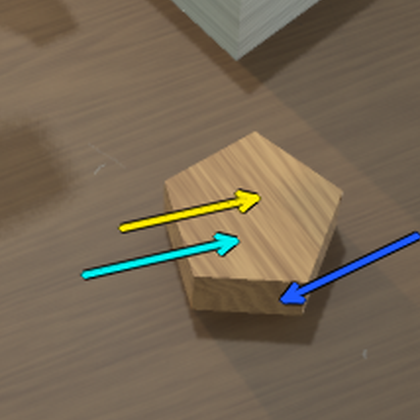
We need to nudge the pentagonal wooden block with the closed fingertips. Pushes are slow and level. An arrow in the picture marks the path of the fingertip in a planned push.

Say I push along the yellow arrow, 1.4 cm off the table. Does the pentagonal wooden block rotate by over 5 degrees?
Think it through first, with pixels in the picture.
The push goes from [122, 228] to [255, 198].
In the picture, it goes mostly right.
The center of mass is at [250, 228].
The push's line passes above the center of mass.
Pushing right, above the center of mass, turns it clockwise.
Answer: Yes.
